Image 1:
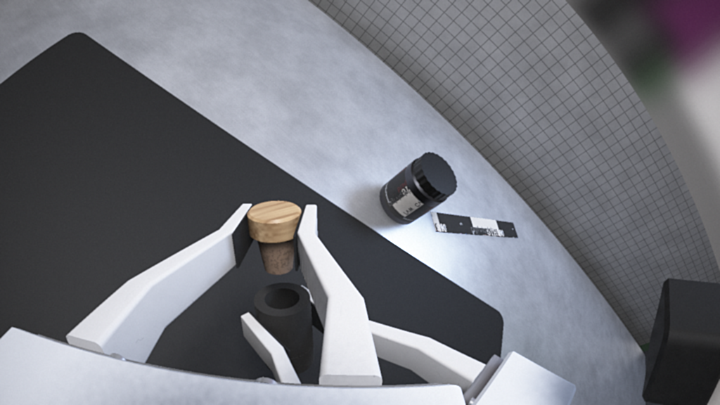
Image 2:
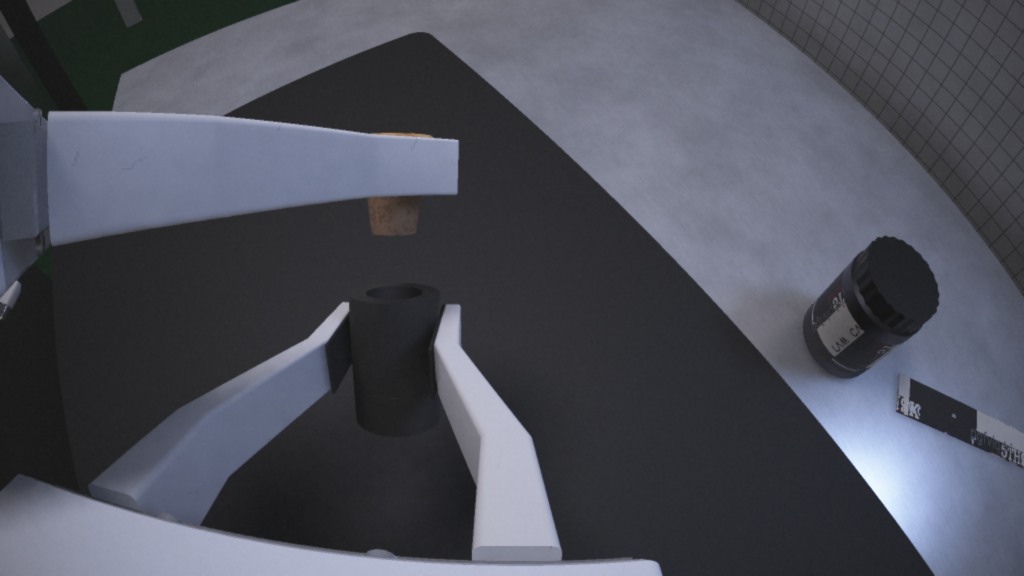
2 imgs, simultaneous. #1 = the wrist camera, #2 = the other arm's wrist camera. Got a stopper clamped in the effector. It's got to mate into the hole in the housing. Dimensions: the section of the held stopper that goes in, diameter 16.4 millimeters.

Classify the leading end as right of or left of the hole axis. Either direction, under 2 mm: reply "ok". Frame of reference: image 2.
ok
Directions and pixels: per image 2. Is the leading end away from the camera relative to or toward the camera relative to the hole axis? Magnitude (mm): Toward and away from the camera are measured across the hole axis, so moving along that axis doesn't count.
0 mm
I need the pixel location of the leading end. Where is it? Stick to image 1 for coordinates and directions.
[278, 267]
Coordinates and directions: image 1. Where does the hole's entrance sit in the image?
[281, 298]
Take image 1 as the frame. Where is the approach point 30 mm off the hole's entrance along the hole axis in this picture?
[276, 243]
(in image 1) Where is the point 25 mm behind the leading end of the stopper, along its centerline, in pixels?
[274, 216]
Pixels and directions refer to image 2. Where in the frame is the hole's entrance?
[394, 292]
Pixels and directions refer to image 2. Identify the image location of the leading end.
[393, 232]
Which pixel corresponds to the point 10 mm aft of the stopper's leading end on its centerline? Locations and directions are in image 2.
[393, 198]
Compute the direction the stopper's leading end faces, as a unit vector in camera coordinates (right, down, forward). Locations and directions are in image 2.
[-0.03, 0.98, 0.21]
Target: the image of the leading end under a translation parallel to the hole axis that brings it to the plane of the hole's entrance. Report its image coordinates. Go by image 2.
[394, 292]
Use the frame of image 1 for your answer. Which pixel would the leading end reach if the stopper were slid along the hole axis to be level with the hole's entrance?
[281, 298]
